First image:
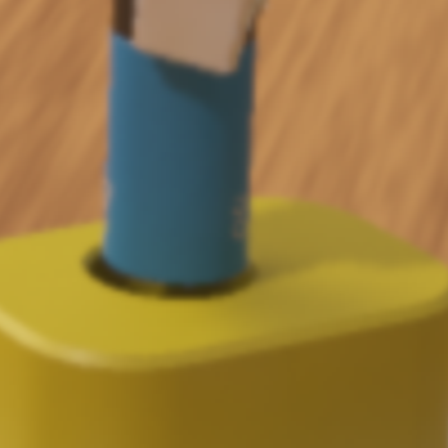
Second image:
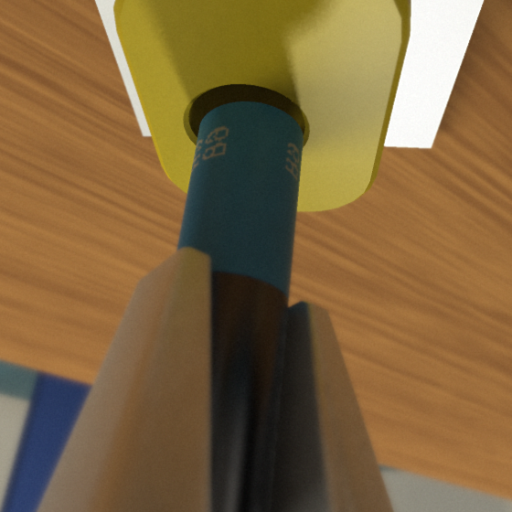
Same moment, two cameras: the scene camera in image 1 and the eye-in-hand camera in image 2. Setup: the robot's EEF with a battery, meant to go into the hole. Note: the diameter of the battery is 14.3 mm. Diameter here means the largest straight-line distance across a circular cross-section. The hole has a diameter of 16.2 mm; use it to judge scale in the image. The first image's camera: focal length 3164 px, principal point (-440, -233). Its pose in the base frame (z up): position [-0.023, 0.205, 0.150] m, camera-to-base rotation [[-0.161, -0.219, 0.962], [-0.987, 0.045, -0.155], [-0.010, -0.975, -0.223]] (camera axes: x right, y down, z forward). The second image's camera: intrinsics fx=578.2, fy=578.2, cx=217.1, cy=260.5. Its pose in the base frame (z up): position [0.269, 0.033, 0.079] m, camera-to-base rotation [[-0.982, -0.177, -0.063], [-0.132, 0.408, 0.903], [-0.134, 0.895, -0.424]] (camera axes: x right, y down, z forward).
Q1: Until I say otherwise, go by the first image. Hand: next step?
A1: It's lined up and straight, so slide it straight in.
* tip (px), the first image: (175, 260)
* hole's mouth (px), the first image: (169, 266)
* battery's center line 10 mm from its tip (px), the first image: (178, 165)
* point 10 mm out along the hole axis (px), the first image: (172, 173)
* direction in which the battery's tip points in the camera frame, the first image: [0.01, 0.97, 0.22]
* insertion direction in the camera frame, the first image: [0.01, 0.97, 0.22]
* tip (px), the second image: (251, 134)
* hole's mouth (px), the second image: (245, 129)
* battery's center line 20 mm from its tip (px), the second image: (233, 265)
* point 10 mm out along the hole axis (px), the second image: (237, 190)
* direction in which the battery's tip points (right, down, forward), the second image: [0.14, -0.89, 0.43]
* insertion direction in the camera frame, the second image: [0.13, -0.90, 0.42]
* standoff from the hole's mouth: 1 mm
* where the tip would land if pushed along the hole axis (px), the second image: (251, 128)
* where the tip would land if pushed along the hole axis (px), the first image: (175, 269)
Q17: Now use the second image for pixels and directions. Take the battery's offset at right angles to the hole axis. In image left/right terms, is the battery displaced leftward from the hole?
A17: No
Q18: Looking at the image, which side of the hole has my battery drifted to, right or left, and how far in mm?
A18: Right, 1 mm
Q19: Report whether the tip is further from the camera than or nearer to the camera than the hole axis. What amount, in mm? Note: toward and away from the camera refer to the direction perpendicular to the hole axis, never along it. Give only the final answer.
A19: 0 mm
